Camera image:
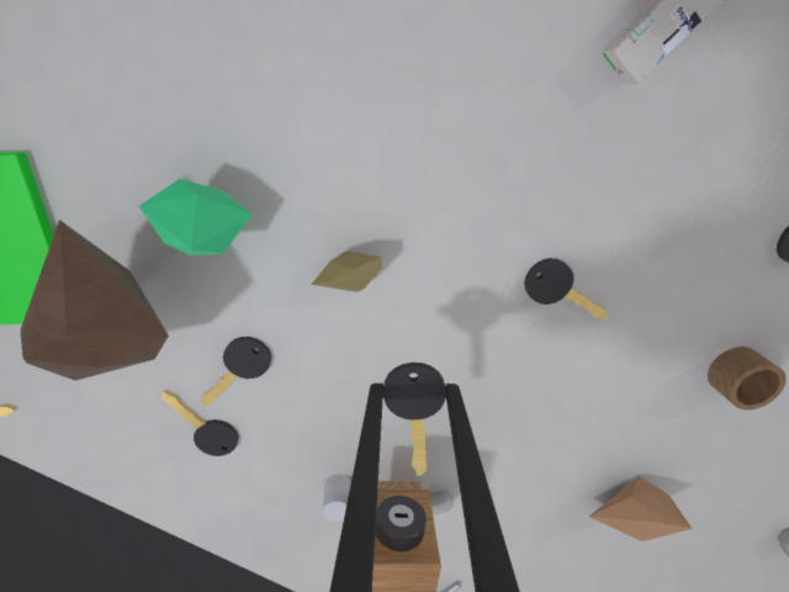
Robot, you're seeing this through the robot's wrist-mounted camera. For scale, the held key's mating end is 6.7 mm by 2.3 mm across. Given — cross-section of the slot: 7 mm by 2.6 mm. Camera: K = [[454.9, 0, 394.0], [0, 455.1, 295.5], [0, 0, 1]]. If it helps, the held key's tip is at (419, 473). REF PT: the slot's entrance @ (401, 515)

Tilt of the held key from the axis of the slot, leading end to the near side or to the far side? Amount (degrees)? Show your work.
If it were straight, the held key would be seen about 44° from end-on
It's seen about 47° from end-on
Its tail end leans 47 - 44 = 3° to the far side, so its leading end points to the near side
=> near side, 3 deg

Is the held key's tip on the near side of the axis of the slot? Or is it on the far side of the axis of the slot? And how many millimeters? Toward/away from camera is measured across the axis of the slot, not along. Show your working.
Leading end at (419, 473), slot at (401, 515)
Gap along the axis ≈ 41.9 mm
Pushed straight in, it lands at (409, 538)
Its miss has a component of 20.6 px to the near side
Scale that way ≈ 1.76 px/mm
Offset = 20.6 / 1.76 = 11.7 mm
=> near side, 11.7 mm
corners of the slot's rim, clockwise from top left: (394, 513), (408, 513), (408, 517), (394, 517)
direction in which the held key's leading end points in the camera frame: [0.06, 0.93, 0.37]
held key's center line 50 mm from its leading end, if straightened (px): (433, 380)
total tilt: 10 deg
